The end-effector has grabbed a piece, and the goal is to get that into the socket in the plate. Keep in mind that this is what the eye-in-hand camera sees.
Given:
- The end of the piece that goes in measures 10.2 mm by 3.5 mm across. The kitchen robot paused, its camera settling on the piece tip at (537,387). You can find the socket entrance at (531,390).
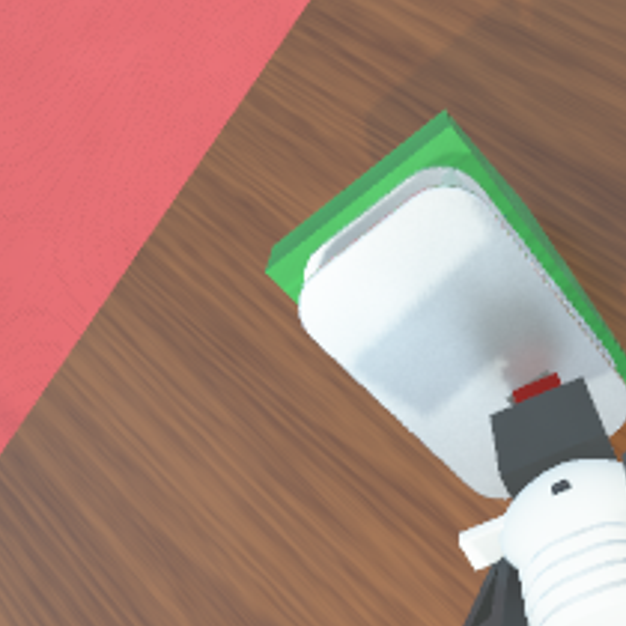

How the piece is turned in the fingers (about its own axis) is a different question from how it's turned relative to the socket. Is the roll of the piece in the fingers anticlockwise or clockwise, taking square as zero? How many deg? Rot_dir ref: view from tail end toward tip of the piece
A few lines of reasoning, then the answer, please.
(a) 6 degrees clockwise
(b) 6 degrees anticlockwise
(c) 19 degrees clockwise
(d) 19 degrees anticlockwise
Across its tip, its midline runs from (516,396) to (558,378)
Square in the fingers, that would run from (520,401) to (554,373)
So it's rolled about 19° clockwise
So: c
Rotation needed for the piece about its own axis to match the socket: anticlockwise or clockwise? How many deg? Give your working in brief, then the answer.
Across its tip, its midline runs from (516,396) to (558,378)
Matched to the socket, that would run from (519,400) to (556,374)
So it's rolled about 14° clockwise
So: anticlockwise, 14 degrees
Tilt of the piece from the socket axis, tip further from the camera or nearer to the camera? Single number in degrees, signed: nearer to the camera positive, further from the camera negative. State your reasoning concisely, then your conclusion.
Tip at (537,387)
50 mm back along its center line: (581,538)
If it were straight, that would be at (594,551)
The difference has a component of 15.5 px nearer to the camera
At about 4.6 px/mm, that's 15.5 / 4.6 = 3.4 mm
Its tail end leans asin(3.4 / 50) = 4° that way, so its tip points further from the camera
So: -4
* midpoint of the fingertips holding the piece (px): (574,509)
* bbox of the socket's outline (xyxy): [505, 369, 557, 411]
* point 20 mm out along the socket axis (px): (549,444)
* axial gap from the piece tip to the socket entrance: 1.3 mm
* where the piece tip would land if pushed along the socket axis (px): (536,384)
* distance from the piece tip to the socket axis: 1.8 mm
